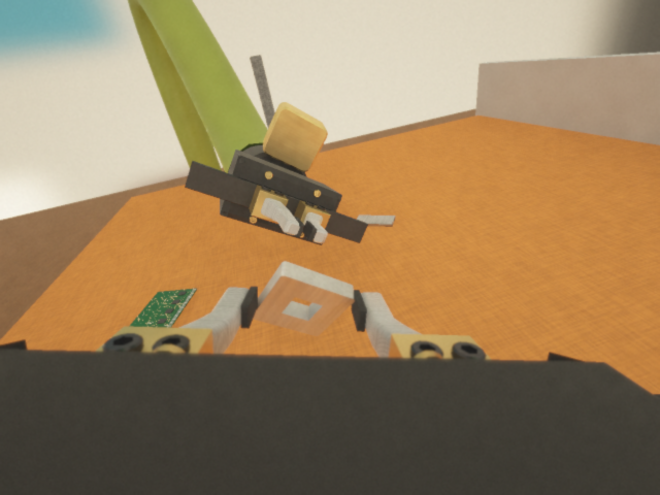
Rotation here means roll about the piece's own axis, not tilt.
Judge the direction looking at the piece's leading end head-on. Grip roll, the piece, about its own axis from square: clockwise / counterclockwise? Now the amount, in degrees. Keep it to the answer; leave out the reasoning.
25.2 degrees counterclockwise
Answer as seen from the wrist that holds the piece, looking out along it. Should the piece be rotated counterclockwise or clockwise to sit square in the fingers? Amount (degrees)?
25.2 degrees counterclockwise
